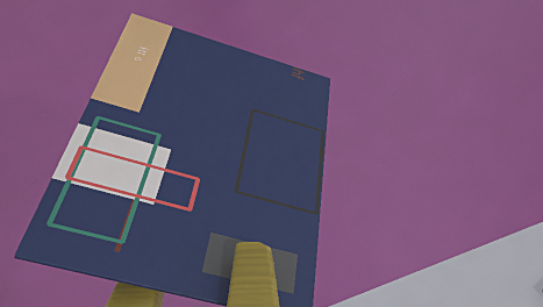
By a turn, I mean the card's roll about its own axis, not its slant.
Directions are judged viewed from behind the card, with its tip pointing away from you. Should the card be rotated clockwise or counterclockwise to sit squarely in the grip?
counterclockwise
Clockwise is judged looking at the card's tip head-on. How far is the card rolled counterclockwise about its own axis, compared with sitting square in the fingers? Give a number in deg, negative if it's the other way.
23
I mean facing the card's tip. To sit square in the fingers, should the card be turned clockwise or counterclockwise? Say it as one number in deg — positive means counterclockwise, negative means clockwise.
-23
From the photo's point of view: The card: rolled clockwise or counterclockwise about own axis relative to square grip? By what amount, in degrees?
clockwise, 23°
